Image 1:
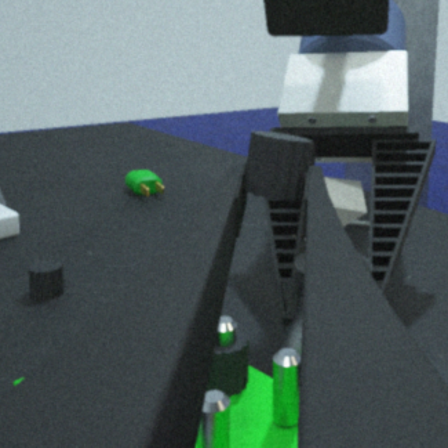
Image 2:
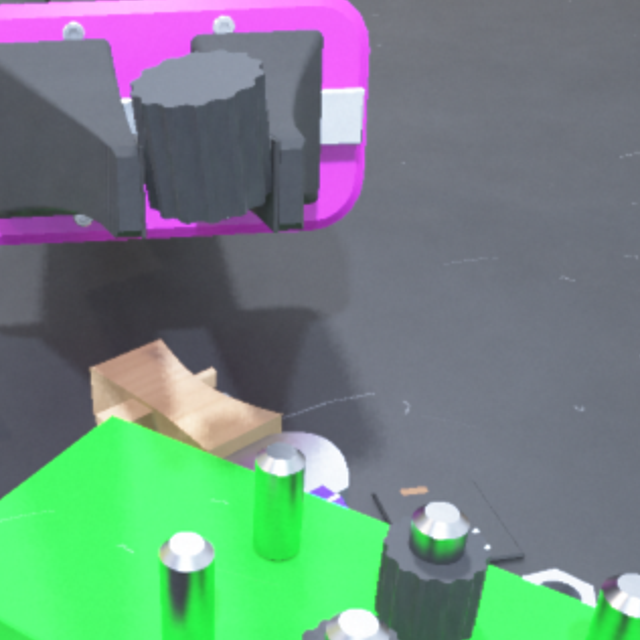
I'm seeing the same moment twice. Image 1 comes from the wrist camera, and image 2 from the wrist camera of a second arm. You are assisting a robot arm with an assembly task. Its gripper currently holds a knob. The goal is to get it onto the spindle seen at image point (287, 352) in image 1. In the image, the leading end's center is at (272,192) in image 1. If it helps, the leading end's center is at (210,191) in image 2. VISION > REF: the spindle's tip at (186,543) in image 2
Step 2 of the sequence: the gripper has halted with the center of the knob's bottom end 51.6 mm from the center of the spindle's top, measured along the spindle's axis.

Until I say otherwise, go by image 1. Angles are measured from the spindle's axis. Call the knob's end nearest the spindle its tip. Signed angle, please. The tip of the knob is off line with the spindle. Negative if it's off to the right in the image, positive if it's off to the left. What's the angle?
7.8°
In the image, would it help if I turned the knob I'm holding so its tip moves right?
Yes
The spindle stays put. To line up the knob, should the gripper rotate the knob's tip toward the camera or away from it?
Rotate the tip 5.1° away from the camera.
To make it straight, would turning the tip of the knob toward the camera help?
No
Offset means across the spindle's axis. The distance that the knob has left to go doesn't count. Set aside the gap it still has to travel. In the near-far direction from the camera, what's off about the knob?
It's too near the camera.
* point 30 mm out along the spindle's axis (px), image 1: (289,256)
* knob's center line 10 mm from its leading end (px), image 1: (278,156)
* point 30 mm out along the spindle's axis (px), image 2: (184,375)
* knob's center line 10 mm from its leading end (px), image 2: (201,119)
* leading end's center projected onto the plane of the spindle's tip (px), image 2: (209,499)
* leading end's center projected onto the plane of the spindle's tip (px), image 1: (269,372)
